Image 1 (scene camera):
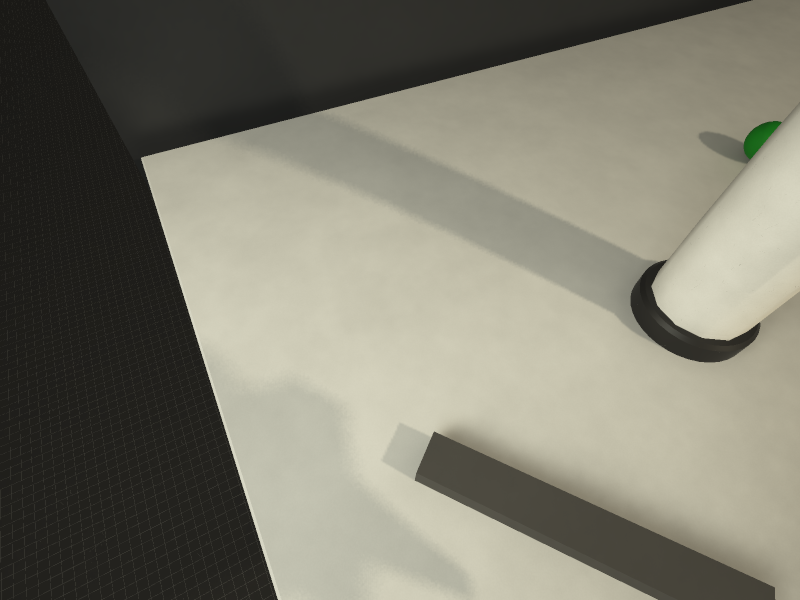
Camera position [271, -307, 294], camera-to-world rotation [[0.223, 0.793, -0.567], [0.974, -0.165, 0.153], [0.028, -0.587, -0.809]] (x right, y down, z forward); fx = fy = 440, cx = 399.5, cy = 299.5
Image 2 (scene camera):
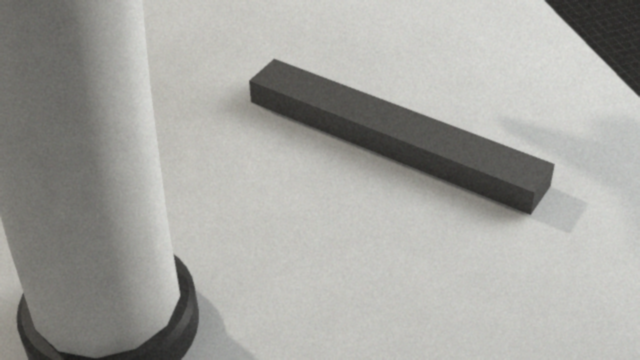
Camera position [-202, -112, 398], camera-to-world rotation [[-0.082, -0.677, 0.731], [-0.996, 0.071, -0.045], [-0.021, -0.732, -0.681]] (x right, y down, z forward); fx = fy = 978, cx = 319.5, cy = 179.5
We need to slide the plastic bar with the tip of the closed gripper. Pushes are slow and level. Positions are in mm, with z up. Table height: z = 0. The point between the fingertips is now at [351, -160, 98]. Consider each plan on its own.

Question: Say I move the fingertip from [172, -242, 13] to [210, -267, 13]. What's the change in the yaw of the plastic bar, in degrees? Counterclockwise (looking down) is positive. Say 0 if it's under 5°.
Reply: 15

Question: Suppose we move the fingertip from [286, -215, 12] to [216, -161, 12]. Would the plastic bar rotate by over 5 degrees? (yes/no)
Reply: yes

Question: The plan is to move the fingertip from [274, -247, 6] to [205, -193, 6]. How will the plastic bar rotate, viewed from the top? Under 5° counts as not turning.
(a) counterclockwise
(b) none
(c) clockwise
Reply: c

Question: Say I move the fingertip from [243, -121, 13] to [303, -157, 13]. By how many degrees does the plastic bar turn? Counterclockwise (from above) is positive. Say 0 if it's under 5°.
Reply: -21

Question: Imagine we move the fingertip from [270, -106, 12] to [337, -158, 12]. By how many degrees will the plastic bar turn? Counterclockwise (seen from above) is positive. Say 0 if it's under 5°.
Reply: -30
